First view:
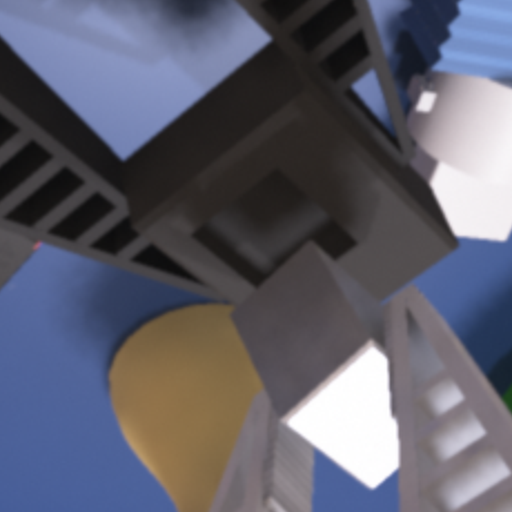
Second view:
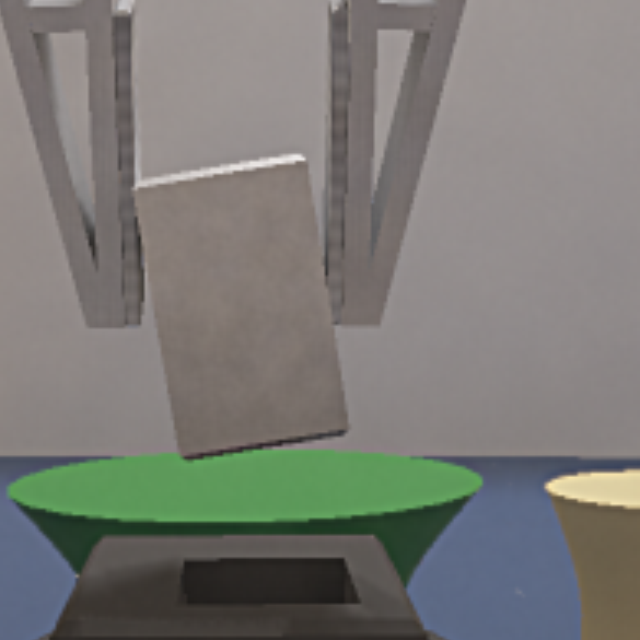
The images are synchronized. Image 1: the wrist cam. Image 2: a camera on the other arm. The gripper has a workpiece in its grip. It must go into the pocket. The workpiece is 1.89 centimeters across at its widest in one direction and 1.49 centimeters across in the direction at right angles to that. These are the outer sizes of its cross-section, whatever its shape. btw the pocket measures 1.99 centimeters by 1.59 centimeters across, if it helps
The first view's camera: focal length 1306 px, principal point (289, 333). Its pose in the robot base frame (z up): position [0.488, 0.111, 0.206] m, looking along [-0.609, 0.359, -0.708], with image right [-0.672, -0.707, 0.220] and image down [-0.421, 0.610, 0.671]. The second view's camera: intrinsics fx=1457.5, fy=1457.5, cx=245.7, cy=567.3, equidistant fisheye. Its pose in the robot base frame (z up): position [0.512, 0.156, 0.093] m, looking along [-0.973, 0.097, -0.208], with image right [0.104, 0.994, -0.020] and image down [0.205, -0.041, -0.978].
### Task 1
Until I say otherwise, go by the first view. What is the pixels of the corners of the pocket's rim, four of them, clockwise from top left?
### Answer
(189, 235), (276, 167), (359, 243), (275, 304)
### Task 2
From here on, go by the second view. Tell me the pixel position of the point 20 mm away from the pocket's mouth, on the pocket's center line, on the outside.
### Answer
(265, 363)
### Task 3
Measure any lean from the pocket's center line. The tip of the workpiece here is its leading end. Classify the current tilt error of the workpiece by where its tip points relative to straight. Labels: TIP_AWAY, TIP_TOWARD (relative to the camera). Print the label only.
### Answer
TIP_AWAY
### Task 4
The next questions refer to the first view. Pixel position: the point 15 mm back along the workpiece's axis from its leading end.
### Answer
(347, 374)
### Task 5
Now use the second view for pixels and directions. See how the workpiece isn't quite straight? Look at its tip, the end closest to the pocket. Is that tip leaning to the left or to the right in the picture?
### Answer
Right
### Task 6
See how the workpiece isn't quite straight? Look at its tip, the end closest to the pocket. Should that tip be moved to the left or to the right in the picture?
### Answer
Left
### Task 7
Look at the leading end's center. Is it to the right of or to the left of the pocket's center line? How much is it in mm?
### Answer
0 mm
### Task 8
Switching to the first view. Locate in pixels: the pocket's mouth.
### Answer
(276, 239)
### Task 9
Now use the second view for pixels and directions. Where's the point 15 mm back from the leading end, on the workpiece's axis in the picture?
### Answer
(236, 272)
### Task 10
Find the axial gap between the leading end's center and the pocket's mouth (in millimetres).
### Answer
13
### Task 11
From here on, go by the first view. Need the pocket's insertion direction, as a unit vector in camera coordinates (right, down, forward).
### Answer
[-0.21, -0.68, 0.70]
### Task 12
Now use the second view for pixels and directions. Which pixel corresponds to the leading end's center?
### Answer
(262, 431)
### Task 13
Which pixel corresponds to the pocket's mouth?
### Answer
(266, 579)
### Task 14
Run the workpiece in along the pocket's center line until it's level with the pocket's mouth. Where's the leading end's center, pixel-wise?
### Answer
(263, 572)
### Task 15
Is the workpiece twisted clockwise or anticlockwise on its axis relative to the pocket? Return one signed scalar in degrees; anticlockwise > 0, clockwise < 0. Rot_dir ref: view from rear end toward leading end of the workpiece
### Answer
0
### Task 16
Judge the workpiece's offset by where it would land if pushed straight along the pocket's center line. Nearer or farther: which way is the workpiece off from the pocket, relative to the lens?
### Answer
Farther
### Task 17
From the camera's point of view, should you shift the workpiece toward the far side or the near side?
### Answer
The near side
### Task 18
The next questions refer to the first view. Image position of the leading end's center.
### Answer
(310, 311)
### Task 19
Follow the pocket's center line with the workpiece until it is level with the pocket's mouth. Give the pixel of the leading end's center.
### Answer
(290, 249)
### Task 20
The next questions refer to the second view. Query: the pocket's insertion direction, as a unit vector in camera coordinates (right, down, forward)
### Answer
[0.01, 0.98, 0.21]
